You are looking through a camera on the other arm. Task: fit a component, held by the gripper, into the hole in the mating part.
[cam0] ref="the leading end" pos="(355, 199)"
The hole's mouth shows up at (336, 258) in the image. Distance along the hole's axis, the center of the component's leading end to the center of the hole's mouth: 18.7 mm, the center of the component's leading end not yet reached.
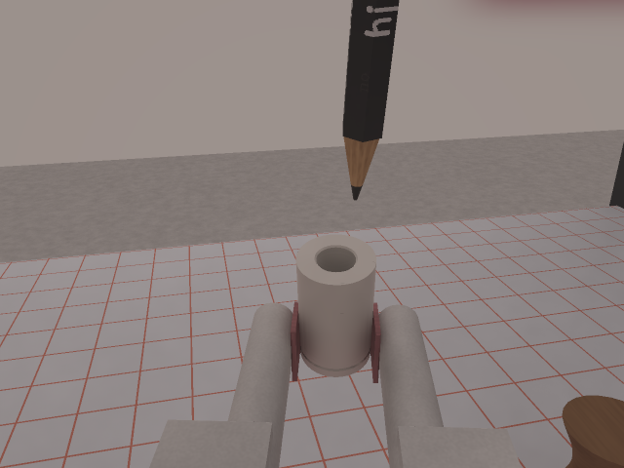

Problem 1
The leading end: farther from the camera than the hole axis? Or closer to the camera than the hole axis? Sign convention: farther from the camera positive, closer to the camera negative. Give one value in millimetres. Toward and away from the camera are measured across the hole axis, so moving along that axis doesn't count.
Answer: -0.5
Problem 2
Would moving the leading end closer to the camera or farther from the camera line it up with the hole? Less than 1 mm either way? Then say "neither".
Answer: neither
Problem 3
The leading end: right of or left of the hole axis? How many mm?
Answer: right, 4.5 mm
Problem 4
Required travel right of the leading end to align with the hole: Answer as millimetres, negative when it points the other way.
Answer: -4.5
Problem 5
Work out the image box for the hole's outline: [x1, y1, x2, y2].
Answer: [316, 246, 355, 271]
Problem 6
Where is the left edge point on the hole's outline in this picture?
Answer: (316, 257)
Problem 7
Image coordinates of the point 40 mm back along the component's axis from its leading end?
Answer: (372, 27)
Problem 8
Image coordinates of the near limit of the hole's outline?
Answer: (335, 271)
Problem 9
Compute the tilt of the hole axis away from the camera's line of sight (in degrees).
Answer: 51°
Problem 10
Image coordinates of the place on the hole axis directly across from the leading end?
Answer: (336, 197)
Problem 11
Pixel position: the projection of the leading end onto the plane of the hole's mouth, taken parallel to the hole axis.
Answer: (353, 259)
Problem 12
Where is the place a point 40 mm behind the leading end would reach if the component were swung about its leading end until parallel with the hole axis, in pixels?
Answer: (361, 26)
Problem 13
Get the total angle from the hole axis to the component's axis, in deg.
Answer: 3°
